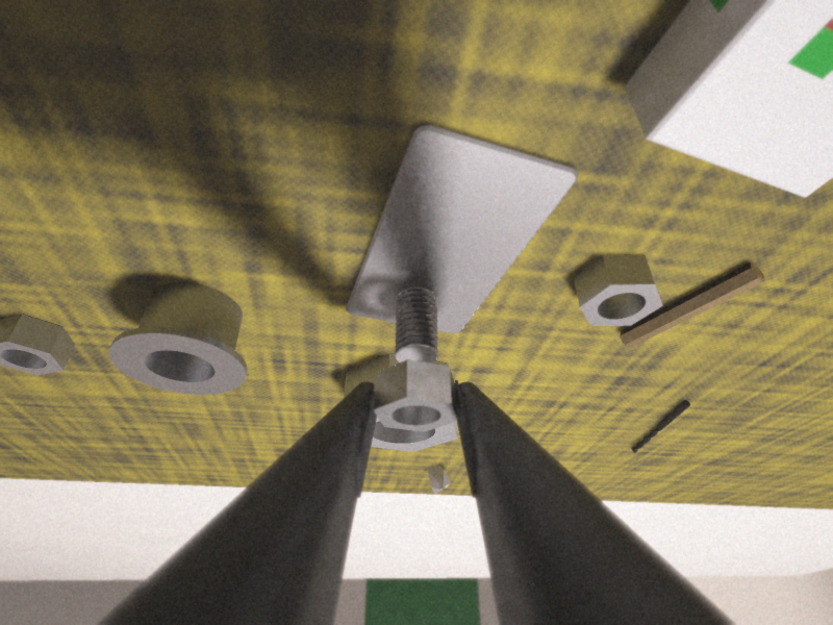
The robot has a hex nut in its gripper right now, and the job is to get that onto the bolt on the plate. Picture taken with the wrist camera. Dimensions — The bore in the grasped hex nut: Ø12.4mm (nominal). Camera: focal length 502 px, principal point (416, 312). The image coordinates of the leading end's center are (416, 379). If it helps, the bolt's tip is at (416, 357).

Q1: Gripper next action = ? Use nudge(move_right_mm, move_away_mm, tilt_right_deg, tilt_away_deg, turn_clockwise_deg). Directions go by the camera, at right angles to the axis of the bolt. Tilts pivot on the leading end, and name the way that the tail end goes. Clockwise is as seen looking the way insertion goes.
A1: nudge(0.1, -0.1, 0, 0, 0)
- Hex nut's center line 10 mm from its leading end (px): (416, 415)
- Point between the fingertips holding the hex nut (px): (416, 394)
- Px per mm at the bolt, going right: 3.7
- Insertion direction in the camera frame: [0.00, -0.82, 0.57]
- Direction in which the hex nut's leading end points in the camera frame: [0.00, -0.82, 0.57]
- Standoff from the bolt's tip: 6.4 mm
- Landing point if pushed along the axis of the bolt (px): (416, 357)
